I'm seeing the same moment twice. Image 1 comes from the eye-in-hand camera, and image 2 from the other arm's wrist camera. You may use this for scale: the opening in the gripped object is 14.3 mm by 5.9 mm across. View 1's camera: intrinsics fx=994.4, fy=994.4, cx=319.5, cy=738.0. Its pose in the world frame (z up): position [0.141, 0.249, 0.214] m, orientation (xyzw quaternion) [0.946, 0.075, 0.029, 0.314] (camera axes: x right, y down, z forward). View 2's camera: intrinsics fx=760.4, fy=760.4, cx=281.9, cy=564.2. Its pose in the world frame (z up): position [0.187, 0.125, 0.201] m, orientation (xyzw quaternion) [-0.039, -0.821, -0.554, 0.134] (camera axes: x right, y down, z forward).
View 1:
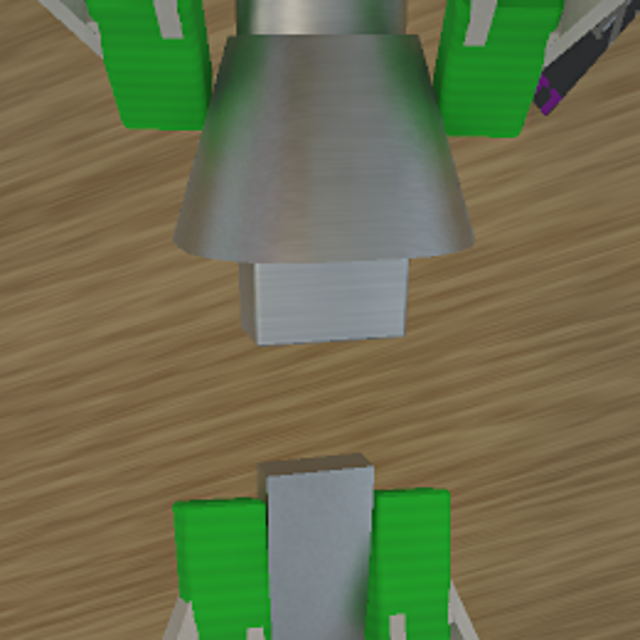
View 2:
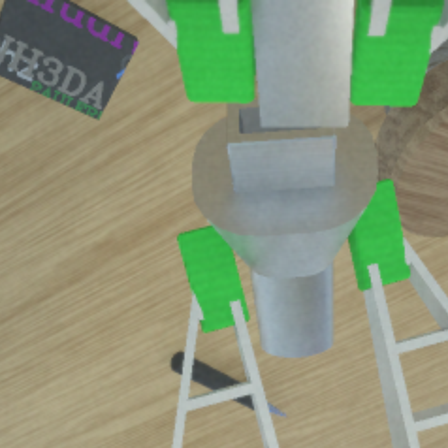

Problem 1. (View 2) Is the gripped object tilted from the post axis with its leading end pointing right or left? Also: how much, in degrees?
1 degree left
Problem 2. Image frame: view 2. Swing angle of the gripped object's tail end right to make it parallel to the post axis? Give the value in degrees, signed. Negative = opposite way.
-1
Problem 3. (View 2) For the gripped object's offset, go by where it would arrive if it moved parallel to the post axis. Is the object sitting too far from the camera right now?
Yes
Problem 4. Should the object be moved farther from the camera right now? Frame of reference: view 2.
No
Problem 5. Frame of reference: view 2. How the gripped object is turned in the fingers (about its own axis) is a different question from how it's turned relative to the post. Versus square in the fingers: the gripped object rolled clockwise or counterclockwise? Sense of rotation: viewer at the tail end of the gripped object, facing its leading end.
counterclockwise
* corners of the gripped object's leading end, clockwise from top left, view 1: [239, 327], [382, 318], [407, 337], [256, 347]
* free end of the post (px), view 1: [315, 464]
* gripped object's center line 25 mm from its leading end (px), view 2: [288, 225]
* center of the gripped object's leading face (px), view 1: [322, 332]
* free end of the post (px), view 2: [305, 114]
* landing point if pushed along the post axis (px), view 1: [320, 426]
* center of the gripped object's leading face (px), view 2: [280, 118]
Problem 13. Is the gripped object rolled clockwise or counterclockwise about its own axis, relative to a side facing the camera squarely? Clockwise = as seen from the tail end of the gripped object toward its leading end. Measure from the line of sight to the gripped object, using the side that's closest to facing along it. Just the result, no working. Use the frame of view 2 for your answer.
counterclockwise
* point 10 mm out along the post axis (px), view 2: [306, 168]
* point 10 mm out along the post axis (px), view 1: [316, 378]
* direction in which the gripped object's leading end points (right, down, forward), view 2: [-0.06, -0.32, -0.95]
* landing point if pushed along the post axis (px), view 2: [276, 53]
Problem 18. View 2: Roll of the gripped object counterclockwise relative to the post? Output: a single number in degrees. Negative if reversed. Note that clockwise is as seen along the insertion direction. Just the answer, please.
-4
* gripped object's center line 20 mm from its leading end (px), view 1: [322, 145]
